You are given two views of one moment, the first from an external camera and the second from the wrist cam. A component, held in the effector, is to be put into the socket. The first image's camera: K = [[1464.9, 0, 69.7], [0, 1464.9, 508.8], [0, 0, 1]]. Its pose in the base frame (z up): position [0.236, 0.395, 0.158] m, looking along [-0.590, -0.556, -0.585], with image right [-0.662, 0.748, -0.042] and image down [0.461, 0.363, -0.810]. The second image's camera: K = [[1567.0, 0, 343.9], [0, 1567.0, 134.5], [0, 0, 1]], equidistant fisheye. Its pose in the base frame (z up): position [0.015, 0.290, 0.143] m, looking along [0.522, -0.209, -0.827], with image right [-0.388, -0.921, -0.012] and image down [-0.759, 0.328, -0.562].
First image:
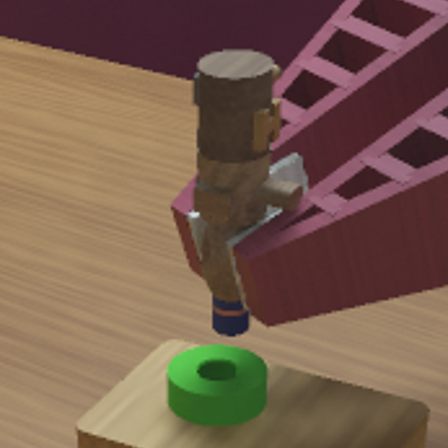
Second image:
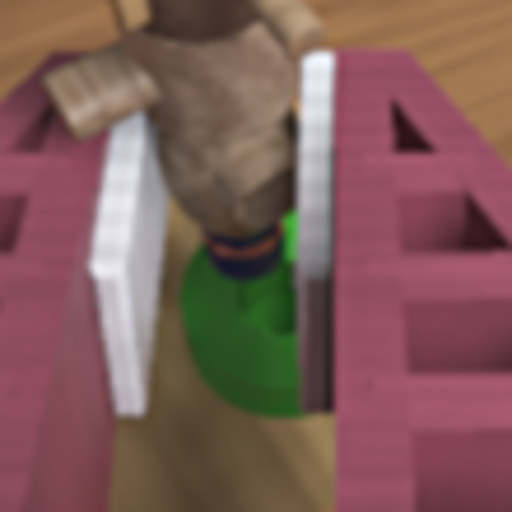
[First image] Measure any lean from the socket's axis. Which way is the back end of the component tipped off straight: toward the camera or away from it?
The back end is tipped toward the camera.
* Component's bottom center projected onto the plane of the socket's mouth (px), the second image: (254, 304)
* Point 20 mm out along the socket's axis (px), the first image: (219, 256)
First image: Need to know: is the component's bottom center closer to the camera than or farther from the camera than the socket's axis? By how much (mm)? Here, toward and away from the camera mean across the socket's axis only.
Closer, 1.4 mm
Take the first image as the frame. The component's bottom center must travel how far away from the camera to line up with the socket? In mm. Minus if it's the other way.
1.4
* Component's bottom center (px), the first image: (230, 327)
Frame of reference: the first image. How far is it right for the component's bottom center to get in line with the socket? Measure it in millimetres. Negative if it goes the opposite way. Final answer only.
-2.0
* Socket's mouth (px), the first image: (217, 369)
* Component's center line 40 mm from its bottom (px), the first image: (235, 80)
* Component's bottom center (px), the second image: (246, 248)
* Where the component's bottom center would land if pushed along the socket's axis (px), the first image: (229, 374)
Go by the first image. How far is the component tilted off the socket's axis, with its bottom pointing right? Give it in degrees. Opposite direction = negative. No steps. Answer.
0
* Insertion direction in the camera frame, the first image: [0.04, 0.81, 0.59]
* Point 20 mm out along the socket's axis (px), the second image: (270, 149)
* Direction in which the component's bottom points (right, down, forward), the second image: [0.04, 0.58, 0.81]
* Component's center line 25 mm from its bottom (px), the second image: (209, 27)
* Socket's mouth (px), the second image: (283, 293)
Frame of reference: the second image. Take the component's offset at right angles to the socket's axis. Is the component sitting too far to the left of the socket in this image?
Yes
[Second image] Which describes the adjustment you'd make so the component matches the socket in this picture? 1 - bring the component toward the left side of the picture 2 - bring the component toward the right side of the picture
2
